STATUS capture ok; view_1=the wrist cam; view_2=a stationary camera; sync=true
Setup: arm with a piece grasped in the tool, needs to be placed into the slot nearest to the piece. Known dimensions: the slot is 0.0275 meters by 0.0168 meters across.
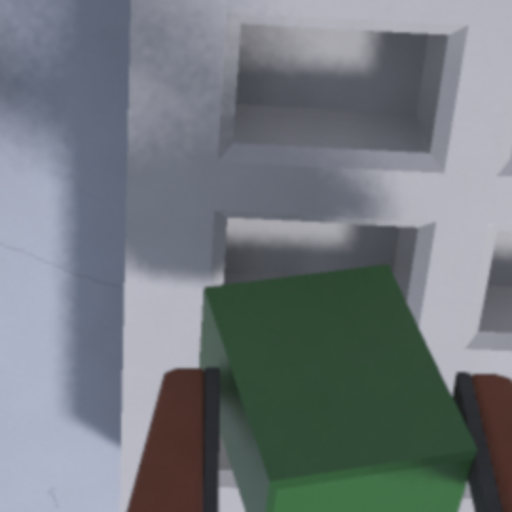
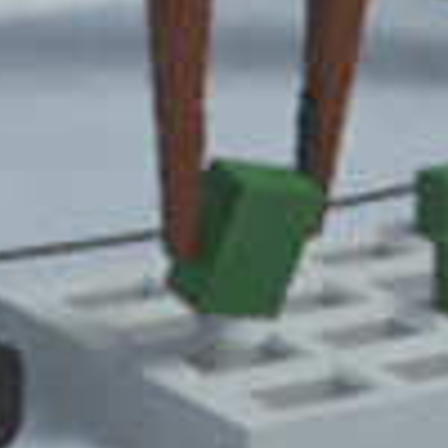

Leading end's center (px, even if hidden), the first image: [290, 311]
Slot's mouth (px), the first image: [318, 280]
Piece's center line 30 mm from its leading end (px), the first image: [355, 477]
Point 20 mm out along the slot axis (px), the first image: [328, 351]
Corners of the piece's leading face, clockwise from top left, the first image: [207, 286], [380, 265], [367, 335], [203, 357]
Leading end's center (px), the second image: [218, 304]
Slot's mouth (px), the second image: [238, 352]
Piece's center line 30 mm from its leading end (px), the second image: [261, 193]
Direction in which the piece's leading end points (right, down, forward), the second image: [-0.33, 0.93, 0.19]
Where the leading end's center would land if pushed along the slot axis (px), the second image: [218, 354]
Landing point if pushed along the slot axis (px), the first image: [286, 269]
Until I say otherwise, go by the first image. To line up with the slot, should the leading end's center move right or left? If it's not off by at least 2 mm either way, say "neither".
Right
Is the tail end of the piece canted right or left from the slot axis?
Right
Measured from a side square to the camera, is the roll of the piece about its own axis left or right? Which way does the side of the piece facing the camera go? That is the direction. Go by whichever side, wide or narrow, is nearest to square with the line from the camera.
Right
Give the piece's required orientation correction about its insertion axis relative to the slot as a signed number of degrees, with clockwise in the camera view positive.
2°
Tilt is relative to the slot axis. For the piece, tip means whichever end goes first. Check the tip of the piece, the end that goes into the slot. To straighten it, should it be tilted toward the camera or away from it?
Away from it
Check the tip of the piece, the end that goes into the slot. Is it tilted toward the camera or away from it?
Toward the camera
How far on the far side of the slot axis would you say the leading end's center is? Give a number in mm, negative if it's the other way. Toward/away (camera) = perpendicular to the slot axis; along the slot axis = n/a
-2.4
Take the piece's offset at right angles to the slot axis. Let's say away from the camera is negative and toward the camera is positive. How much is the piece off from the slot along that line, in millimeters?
+2.4 mm
